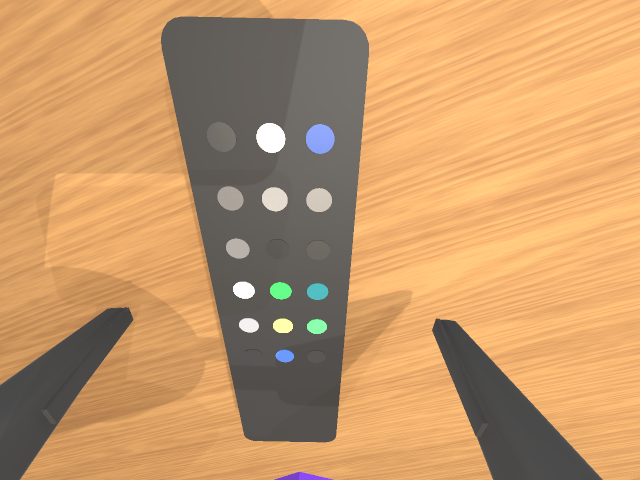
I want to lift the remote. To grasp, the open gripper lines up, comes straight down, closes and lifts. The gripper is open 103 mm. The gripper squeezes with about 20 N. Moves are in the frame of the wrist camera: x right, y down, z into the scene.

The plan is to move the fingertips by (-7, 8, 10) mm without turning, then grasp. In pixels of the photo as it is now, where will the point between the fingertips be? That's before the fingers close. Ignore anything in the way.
(267, 334)

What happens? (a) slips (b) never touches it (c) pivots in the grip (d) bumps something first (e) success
e

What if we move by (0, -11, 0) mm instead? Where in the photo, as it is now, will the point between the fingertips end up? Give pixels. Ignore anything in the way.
(283, 285)
